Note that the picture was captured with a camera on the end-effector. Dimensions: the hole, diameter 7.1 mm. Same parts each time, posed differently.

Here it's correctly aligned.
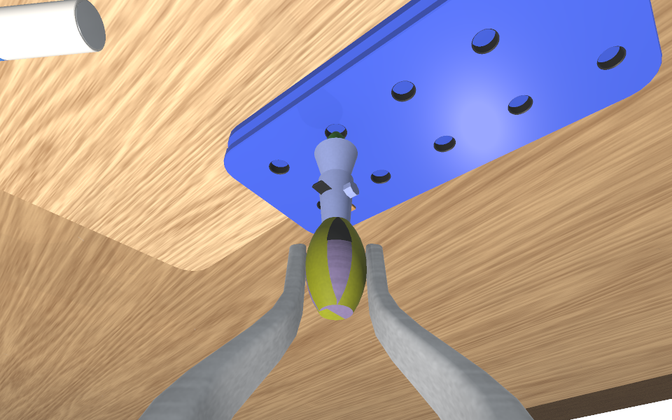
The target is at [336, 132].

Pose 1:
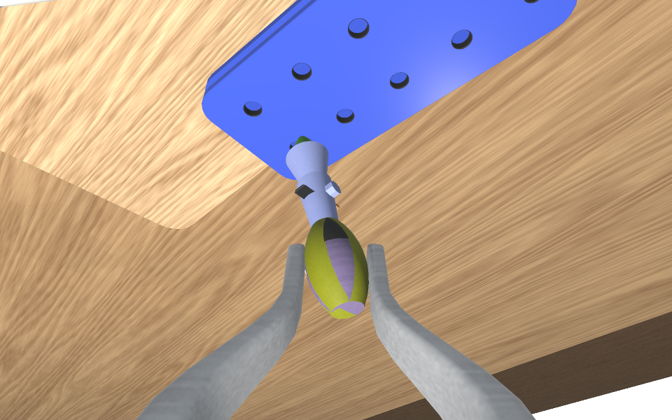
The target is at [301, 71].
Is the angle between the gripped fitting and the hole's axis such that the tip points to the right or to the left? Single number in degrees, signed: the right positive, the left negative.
-10

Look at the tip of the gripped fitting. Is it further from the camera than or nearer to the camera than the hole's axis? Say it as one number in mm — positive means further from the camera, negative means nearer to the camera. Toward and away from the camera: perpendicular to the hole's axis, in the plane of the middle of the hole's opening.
4.7

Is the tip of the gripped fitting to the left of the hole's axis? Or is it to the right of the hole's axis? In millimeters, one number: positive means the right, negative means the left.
0.3

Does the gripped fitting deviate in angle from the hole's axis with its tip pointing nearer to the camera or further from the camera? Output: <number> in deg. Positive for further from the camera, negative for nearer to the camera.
2

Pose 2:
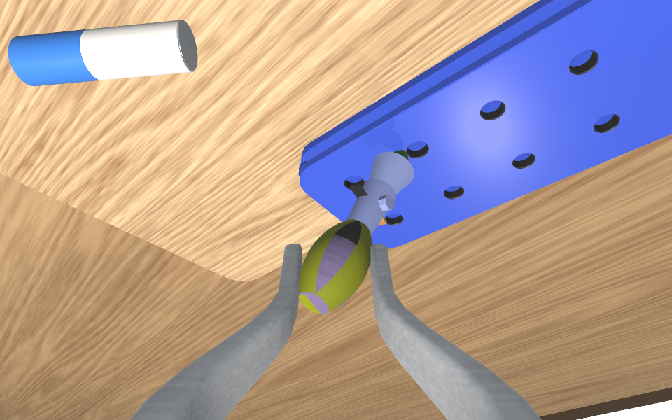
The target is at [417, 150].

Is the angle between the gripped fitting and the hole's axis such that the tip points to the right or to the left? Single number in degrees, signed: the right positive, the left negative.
23

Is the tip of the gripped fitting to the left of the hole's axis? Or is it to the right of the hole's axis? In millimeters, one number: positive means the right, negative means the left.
-5.1

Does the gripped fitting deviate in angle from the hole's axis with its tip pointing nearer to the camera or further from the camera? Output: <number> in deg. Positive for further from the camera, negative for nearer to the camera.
12

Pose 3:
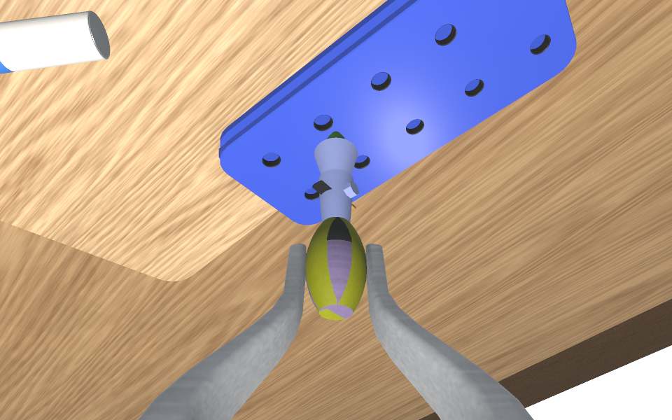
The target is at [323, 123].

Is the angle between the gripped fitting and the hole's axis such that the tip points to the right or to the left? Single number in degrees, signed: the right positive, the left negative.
10

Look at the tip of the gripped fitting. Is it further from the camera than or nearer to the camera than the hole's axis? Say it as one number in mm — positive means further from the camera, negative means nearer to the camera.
-9.0

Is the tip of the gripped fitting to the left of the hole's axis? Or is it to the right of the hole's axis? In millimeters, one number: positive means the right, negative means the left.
3.3

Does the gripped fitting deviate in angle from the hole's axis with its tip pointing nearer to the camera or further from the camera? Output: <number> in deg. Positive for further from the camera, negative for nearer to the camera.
-1

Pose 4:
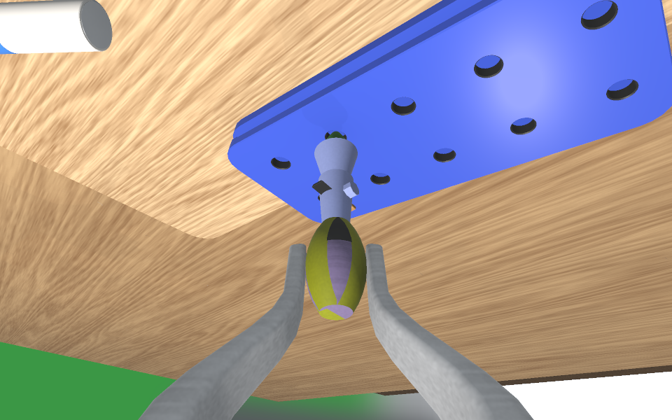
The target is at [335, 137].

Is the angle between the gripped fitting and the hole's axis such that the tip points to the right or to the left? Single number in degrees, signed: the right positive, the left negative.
-5

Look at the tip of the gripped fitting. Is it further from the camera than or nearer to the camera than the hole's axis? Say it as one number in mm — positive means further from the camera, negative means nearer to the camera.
-1.9

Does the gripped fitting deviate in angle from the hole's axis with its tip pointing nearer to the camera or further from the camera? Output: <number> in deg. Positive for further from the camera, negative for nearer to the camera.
8

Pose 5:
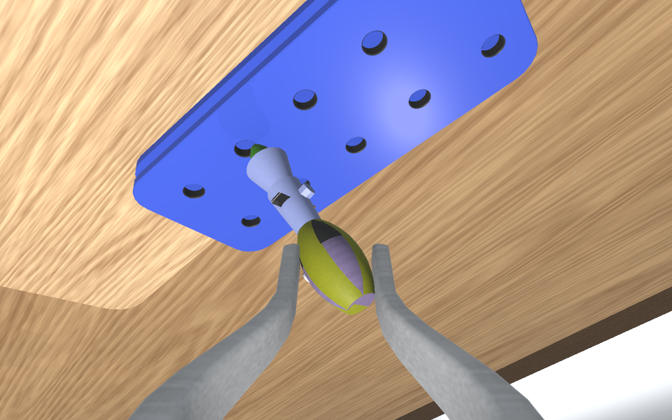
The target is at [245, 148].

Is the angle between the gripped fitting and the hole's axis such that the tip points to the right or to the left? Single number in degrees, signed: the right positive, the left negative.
-19

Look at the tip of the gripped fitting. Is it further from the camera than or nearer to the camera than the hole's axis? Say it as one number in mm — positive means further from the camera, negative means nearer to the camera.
-1.9

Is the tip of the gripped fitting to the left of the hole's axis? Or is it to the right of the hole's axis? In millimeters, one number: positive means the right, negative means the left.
3.3
